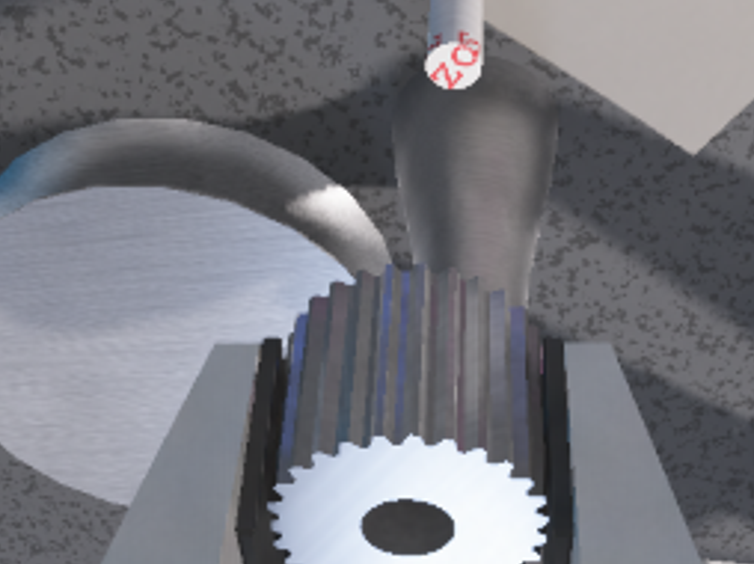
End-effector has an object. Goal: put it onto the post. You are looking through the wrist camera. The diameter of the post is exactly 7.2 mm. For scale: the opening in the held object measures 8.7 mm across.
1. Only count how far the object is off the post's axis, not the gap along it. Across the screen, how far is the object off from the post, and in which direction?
2.8 mm to the left
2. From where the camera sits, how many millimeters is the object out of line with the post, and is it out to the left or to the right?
2.8 mm, to the left
